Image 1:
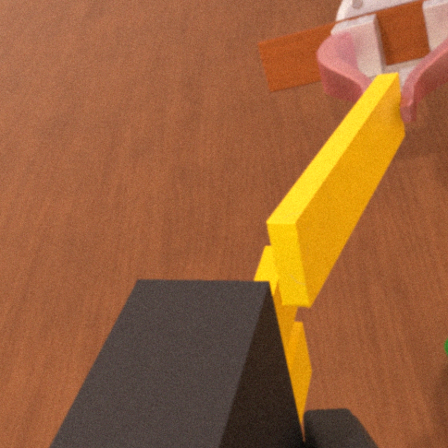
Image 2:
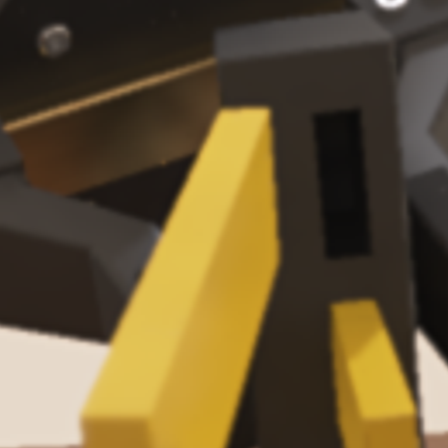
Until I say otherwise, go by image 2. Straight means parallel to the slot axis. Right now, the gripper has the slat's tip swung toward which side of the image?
Right
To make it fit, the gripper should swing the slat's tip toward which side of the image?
Left
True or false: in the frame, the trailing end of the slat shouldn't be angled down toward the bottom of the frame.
True
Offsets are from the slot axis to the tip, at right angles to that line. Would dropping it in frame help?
Yes
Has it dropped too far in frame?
No
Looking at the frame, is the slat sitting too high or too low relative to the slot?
Too high
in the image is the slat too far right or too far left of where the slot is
too far left
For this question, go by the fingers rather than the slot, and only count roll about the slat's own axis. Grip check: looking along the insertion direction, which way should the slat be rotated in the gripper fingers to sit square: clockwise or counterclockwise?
Clockwise
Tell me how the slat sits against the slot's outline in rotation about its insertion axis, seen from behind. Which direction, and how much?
Clockwise, 2 degrees
